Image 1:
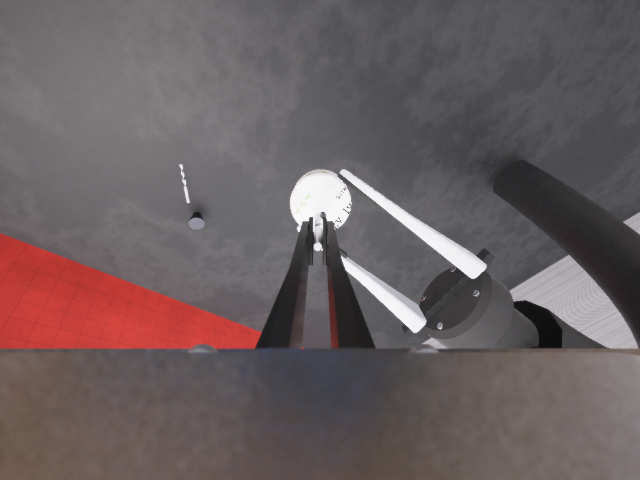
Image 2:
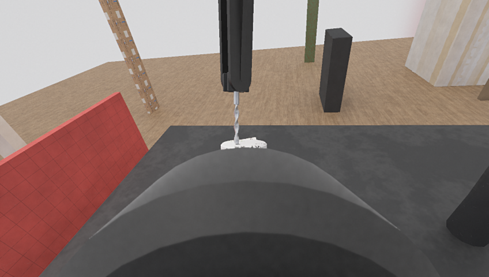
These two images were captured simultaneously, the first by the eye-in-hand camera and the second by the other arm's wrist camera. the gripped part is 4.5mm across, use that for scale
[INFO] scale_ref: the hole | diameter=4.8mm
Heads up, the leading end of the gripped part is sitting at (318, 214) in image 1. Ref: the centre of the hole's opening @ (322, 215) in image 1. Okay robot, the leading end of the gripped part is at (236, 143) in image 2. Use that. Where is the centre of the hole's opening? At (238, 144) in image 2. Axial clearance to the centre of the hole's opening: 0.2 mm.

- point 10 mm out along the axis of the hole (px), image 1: (322, 219)
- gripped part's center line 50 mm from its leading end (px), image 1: (317, 239)
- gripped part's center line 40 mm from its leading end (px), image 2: (236, 95)
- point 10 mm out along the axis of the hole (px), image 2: (237, 132)
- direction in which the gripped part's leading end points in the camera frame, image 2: [-0.01, 0.99, 0.15]
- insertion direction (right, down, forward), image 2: [0.02, 0.99, 0.16]
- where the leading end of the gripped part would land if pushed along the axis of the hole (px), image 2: (236, 143)
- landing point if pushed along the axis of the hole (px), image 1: (318, 214)
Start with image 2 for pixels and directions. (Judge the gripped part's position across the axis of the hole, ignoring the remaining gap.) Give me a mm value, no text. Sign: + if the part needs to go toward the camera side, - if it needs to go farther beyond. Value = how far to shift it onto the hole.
2.7
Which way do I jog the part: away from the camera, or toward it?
toward
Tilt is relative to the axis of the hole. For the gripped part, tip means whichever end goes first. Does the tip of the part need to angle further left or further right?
Further right
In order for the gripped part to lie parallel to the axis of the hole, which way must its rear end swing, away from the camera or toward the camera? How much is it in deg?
0°
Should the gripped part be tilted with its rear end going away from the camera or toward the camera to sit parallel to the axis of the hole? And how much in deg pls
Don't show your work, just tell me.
0°
